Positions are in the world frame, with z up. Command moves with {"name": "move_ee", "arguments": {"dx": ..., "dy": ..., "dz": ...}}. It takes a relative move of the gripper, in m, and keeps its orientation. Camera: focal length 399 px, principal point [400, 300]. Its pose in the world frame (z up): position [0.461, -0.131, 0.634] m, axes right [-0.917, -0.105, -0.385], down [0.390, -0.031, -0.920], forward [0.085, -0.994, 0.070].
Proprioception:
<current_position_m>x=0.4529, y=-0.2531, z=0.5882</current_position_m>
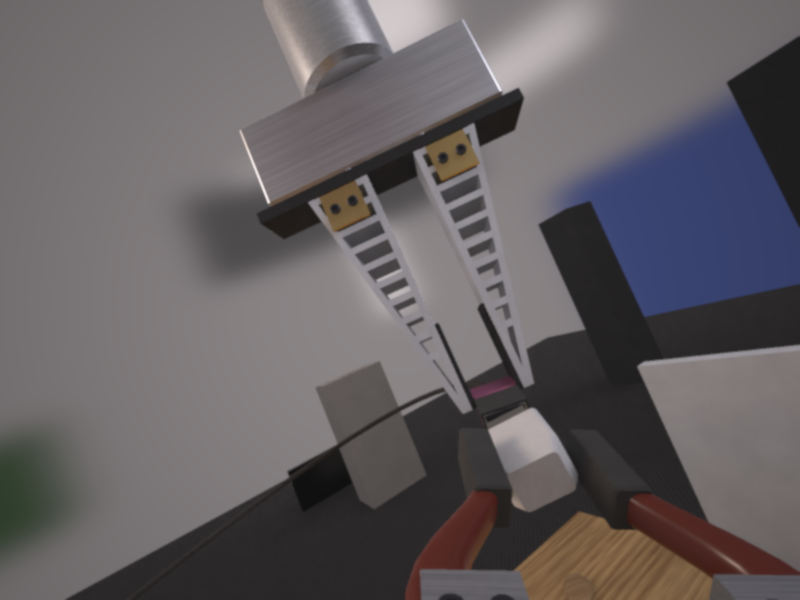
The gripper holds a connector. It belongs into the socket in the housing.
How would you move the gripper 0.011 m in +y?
{"name": "move_ee", "arguments": {"dx": 0.0000, "dy": 0.0110, "dz": 0.0000}}
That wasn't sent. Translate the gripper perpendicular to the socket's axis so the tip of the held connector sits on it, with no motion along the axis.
{"name": "move_ee", "arguments": {"dx": 0.0000, "dy": 0.0000, "dz": -0.0001}}
